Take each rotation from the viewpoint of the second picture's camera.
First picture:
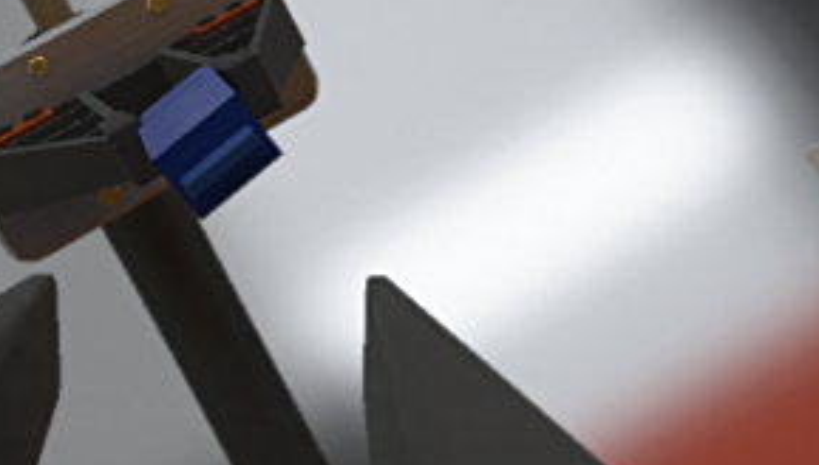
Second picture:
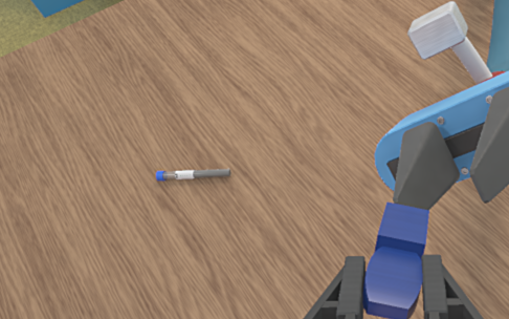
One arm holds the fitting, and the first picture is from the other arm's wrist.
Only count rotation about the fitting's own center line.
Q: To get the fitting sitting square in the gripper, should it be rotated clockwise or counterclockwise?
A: Counterclockwise
